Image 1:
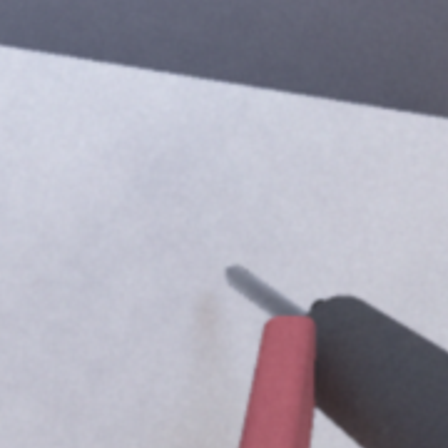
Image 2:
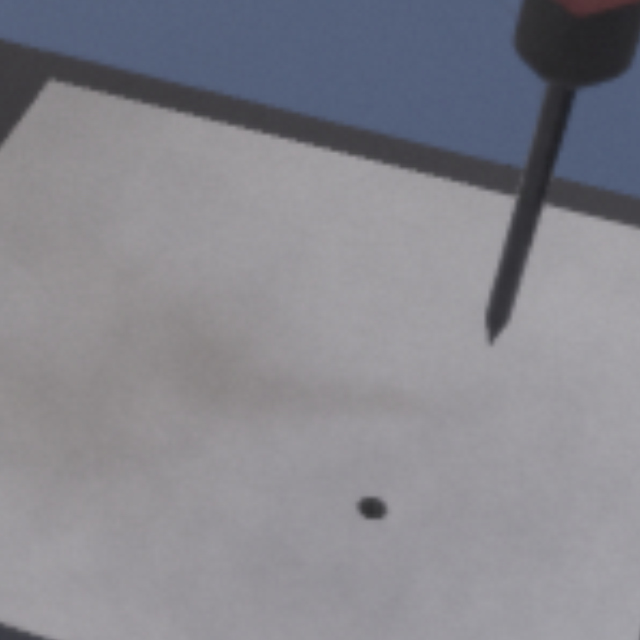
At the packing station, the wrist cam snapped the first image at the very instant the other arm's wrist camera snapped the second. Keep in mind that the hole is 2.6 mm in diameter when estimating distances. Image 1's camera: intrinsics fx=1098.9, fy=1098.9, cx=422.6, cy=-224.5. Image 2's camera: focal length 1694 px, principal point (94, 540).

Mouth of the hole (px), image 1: (319, 310)
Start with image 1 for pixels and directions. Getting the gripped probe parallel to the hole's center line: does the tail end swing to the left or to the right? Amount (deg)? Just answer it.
4° left
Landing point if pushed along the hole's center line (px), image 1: (208, 251)
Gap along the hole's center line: 8.1 mm
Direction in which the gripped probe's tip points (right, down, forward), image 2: [-0.01, 0.61, 0.79]
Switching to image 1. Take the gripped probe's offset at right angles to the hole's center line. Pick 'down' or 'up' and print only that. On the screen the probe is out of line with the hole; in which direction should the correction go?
down
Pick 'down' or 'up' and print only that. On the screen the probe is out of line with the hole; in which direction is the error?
up
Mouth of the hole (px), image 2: (372, 508)
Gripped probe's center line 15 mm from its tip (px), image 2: (528, 205)
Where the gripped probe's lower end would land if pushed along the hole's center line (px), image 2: (471, 413)
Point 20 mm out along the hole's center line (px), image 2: (412, 324)
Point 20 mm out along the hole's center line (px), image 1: (384, 365)
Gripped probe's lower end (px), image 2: (490, 343)
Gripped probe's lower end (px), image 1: (225, 268)
